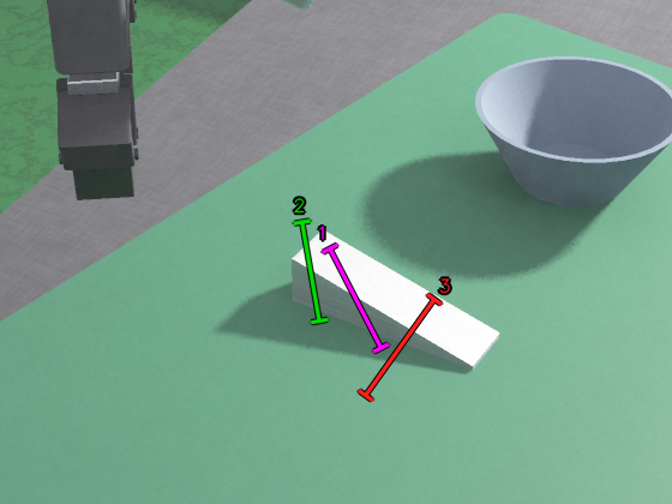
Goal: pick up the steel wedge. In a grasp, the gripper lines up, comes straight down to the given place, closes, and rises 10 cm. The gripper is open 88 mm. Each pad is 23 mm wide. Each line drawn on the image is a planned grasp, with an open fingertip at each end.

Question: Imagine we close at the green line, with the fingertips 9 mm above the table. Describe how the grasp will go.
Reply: It slips out as the fingers close.
